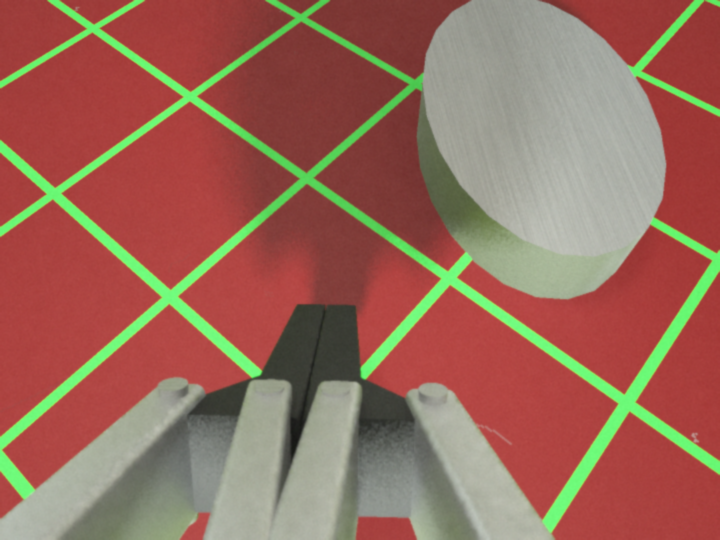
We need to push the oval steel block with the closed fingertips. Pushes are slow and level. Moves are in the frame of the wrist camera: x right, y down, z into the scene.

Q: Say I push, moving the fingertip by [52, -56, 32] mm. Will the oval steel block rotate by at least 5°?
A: No
